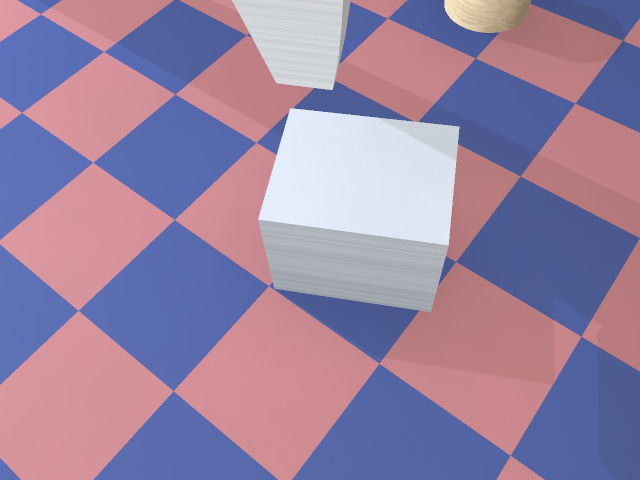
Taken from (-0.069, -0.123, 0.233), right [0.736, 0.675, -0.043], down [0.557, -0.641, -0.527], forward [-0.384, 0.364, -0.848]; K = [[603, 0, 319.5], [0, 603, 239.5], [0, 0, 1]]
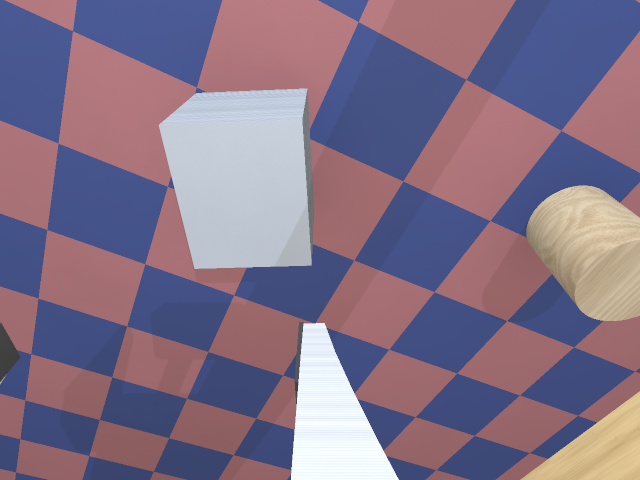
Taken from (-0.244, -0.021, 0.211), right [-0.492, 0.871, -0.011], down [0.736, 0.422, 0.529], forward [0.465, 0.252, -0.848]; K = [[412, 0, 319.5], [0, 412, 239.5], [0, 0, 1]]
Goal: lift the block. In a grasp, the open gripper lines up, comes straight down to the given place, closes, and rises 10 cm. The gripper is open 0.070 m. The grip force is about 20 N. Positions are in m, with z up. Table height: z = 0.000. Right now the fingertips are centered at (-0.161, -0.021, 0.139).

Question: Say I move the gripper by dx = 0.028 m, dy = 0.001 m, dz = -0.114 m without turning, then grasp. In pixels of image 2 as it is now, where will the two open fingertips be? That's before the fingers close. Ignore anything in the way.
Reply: (150, 209) and (287, 208)

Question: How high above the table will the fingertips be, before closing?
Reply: 0.025 m

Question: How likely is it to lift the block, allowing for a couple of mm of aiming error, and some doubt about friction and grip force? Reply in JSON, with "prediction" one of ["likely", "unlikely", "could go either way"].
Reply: {"prediction": "unlikely"}

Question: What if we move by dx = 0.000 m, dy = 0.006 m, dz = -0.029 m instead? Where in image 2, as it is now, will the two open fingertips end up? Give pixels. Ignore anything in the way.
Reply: (95, 277) and (323, 276)

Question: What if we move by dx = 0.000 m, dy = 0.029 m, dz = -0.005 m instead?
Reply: (136, 363) and (395, 363)

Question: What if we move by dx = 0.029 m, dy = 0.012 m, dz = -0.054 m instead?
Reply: (123, 296) and (300, 295)

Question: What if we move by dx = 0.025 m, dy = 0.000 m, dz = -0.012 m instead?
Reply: (25, 363) and (261, 363)

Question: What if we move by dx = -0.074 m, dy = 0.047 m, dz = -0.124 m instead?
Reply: (328, 69) and (487, 67)
